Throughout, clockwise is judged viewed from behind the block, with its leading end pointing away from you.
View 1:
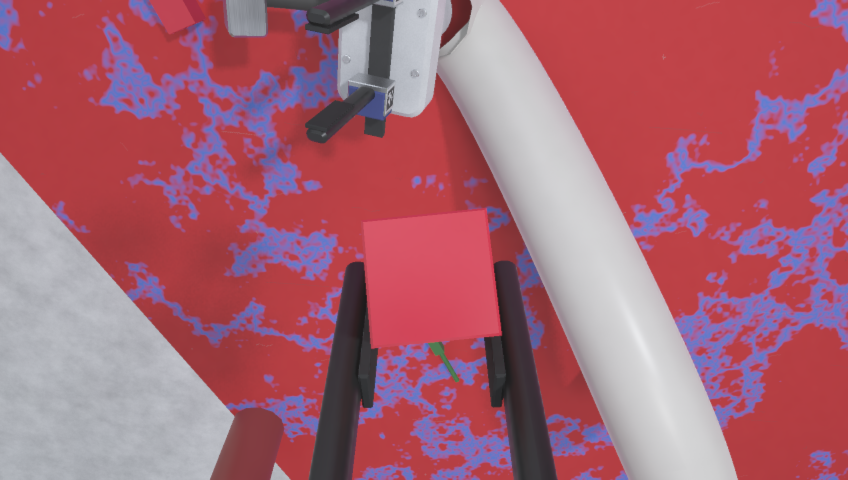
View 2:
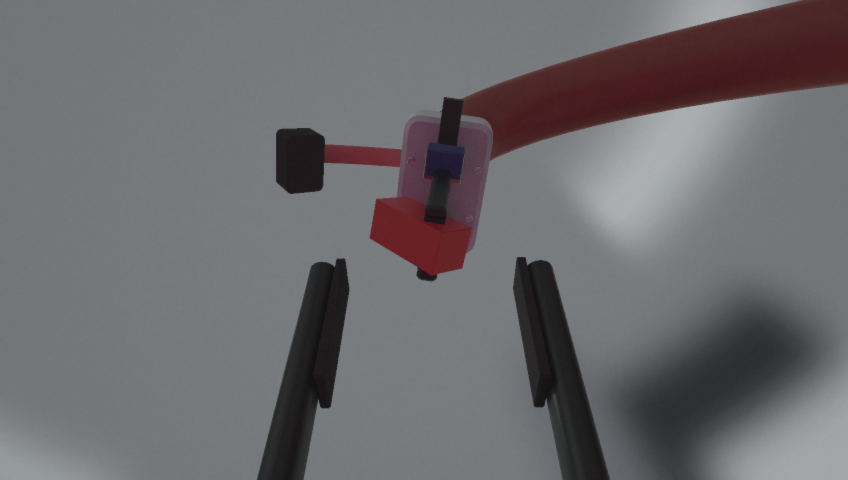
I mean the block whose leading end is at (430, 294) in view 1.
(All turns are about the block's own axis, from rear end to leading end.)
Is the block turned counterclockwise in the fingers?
yes
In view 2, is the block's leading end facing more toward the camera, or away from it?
toward
